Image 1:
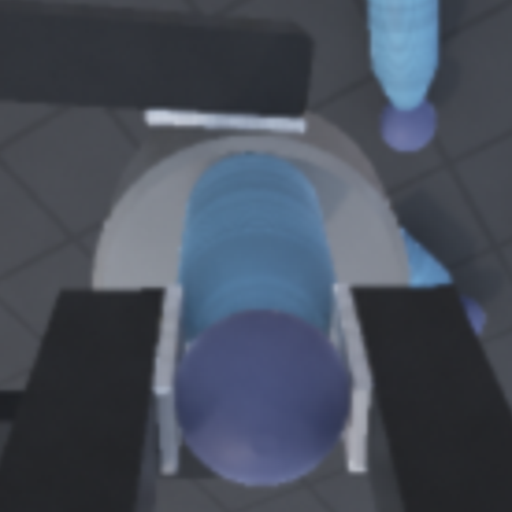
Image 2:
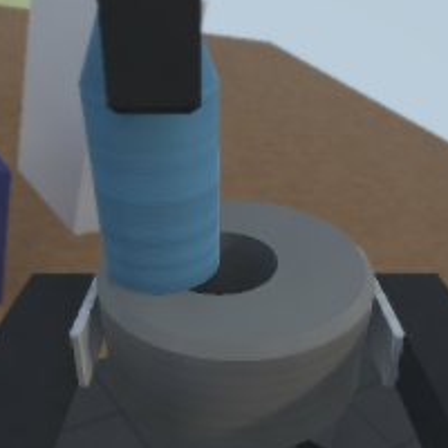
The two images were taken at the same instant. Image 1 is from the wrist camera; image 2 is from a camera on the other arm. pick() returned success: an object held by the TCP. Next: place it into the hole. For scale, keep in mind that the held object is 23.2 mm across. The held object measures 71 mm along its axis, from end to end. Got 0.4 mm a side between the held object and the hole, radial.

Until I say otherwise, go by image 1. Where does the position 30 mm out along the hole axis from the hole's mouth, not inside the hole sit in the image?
[254, 358]
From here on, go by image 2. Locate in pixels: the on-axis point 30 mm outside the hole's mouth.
[218, 115]
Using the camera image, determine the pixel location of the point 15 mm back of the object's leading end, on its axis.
[157, 195]
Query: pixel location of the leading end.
[162, 262]
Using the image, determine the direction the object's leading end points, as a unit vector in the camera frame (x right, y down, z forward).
[0.00, 0.79, 0.61]
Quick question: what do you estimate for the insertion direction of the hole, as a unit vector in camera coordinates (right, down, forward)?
[0.00, 0.79, 0.61]
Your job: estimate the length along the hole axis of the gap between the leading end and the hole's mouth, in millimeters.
0.1
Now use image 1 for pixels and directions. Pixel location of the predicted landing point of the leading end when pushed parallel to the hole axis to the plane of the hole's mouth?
[252, 217]
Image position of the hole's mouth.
[251, 278]
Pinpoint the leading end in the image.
[252, 217]
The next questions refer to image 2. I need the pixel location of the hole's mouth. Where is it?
[219, 261]
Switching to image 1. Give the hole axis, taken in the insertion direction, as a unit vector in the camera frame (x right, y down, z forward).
[-0.03, -0.49, 0.87]
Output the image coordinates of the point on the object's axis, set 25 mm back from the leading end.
[255, 275]
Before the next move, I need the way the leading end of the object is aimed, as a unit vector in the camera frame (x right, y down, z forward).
[-0.03, -0.49, 0.87]
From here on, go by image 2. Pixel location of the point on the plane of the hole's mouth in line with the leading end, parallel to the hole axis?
[162, 263]
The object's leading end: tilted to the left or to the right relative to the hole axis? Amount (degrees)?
0°
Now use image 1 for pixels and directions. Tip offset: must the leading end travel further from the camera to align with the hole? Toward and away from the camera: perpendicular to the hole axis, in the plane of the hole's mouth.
Yes
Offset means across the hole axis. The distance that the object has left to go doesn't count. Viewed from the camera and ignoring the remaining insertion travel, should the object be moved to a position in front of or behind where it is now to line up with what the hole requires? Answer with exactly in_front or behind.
behind
